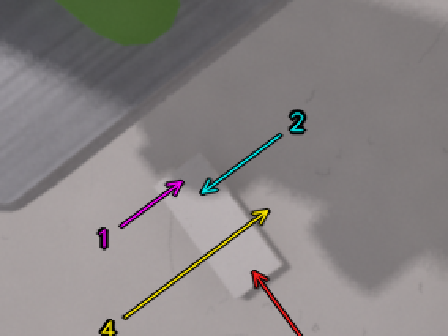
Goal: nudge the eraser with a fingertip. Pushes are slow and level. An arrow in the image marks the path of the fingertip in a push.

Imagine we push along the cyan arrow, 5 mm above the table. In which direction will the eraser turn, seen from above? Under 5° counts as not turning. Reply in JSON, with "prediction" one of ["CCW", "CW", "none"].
{"prediction": "CCW"}
